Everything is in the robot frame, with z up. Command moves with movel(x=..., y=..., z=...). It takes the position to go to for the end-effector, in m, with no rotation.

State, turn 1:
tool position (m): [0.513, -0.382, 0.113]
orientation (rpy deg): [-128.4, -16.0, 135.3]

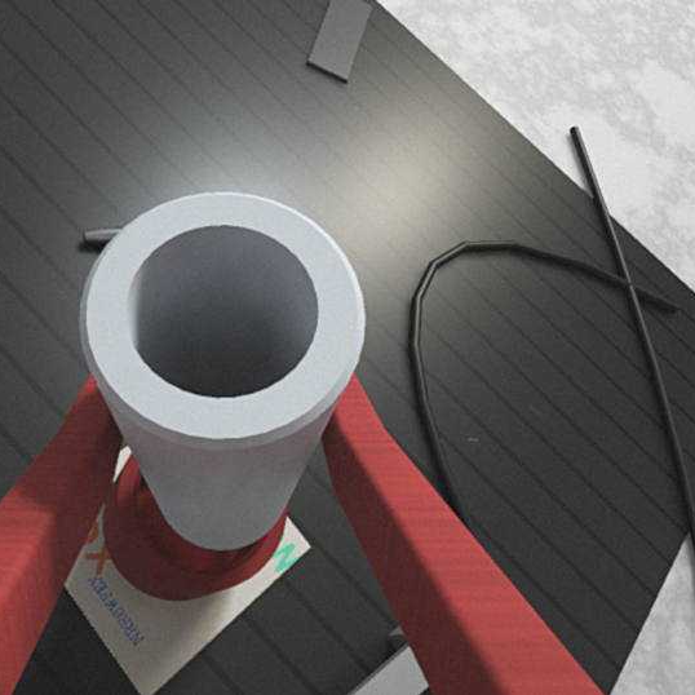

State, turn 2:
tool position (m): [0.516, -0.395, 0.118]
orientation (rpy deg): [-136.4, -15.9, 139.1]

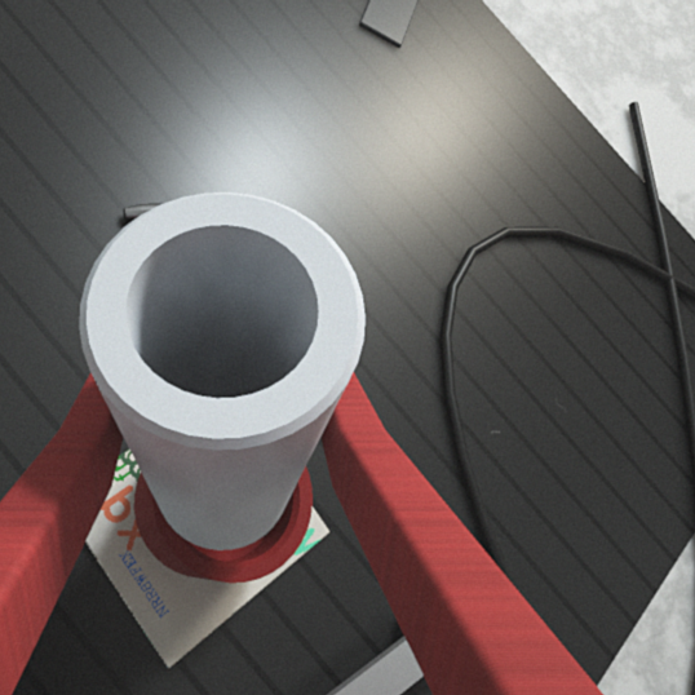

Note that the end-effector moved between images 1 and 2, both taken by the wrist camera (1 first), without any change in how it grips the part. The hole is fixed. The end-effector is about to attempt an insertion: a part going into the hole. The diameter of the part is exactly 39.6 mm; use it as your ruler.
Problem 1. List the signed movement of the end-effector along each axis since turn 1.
[0.003, -0.013, 0.005]
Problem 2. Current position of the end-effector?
[0.516, -0.395, 0.118]
